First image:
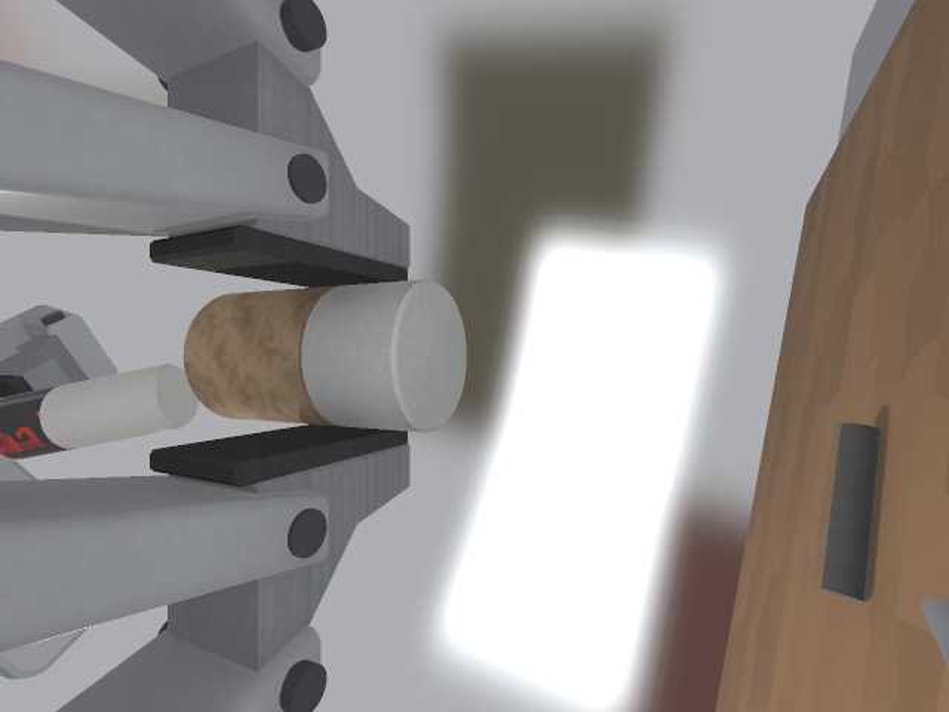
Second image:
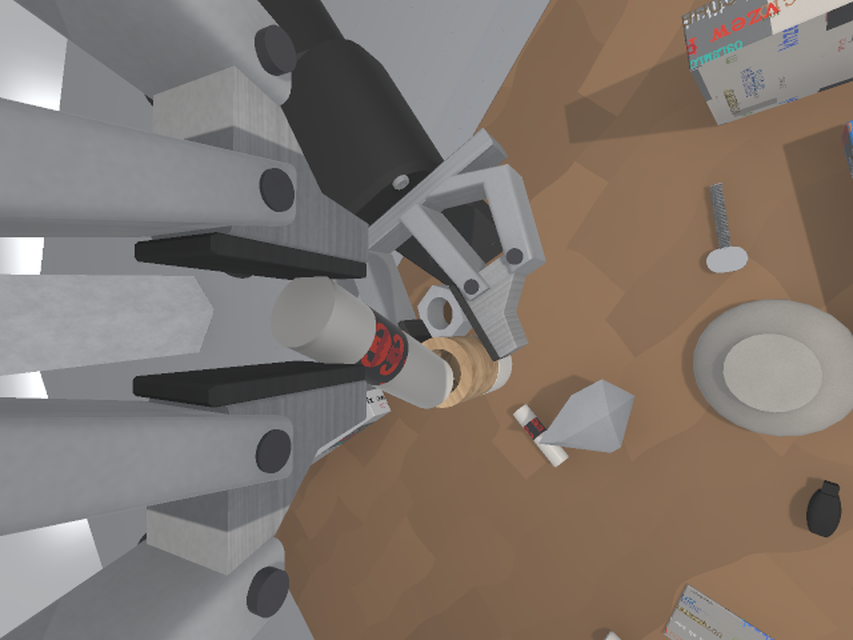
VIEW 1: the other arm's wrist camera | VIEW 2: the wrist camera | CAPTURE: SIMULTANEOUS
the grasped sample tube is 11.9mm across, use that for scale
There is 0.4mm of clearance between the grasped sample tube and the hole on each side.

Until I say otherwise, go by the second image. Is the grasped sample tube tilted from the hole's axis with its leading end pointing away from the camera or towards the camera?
away
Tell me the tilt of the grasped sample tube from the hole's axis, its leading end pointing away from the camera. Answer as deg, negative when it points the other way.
+5
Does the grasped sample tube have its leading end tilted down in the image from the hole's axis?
yes
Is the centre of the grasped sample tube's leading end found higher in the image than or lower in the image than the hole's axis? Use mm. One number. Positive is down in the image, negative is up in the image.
+2
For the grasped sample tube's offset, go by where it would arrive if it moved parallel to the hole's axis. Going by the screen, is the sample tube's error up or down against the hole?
The error is down on the screen.
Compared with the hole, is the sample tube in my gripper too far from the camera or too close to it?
It's too close to the camera.
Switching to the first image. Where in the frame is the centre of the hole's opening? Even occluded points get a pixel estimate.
[241, 355]
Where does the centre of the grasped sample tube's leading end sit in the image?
[178, 395]
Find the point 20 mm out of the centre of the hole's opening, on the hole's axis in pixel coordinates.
[157, 355]
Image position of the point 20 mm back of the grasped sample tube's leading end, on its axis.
[79, 415]
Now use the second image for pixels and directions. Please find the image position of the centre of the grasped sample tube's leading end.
[430, 383]
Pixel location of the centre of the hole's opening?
[439, 372]
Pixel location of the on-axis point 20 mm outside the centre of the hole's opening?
[401, 380]
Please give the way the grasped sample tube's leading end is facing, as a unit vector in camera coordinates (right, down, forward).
[0.44, 0.36, 0.82]
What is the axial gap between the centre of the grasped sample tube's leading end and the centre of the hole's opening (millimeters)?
21
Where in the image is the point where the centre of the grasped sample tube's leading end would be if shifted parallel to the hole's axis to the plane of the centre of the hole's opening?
[467, 374]
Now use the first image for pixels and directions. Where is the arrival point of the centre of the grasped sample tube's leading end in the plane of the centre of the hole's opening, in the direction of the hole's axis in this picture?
[264, 399]
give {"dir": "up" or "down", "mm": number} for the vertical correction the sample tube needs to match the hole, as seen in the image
{"dir": "up", "mm": 7}
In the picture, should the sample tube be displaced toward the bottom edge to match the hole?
No
